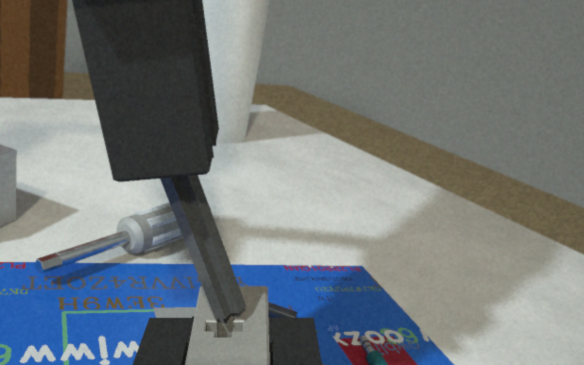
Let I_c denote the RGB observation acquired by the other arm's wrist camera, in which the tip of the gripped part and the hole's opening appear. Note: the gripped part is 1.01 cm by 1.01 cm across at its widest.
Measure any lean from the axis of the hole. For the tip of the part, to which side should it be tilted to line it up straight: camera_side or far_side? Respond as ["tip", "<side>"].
["tip", "far_side"]
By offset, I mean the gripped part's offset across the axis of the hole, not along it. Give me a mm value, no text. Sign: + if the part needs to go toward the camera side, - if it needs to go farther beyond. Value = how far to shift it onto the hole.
4.7
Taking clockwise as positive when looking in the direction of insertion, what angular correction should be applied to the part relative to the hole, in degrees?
-30°
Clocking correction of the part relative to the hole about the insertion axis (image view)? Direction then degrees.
CCW 30 deg
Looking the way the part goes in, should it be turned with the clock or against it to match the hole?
Against it
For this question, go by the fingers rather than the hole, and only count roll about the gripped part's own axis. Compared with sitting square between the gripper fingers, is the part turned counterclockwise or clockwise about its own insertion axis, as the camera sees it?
Clockwise
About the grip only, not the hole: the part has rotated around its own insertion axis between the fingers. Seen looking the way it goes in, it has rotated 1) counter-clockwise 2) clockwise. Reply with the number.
2
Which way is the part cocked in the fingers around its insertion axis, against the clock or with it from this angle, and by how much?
With the clock, 29°
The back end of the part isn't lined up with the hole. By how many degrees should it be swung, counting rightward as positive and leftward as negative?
+17°
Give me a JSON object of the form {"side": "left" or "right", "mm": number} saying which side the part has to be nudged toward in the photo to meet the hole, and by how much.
{"side": "left", "mm": 1.7}
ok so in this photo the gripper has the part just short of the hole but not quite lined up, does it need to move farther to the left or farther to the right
farther to the left
